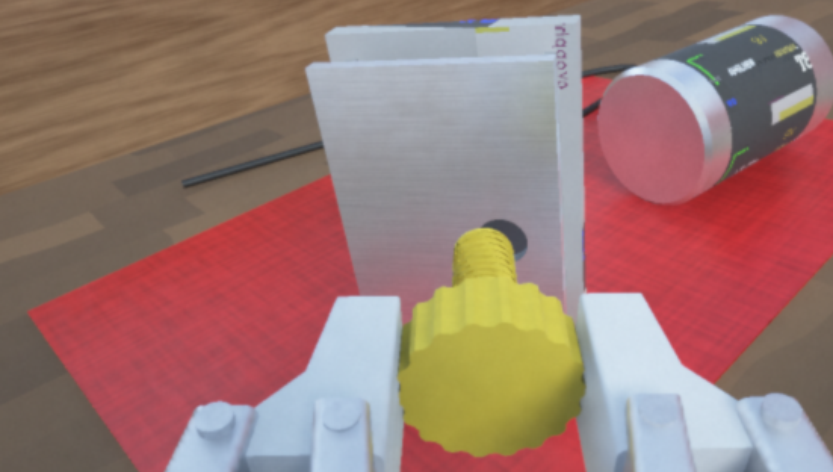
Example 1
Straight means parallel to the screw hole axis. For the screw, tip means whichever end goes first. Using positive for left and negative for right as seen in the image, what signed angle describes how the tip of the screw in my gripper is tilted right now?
15°
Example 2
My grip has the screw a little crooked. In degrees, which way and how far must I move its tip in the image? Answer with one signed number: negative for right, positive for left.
-15°
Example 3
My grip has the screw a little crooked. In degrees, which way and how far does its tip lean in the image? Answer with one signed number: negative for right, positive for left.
15°
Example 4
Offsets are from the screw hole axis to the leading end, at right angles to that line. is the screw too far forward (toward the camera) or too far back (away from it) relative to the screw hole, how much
too far forward, 20 mm
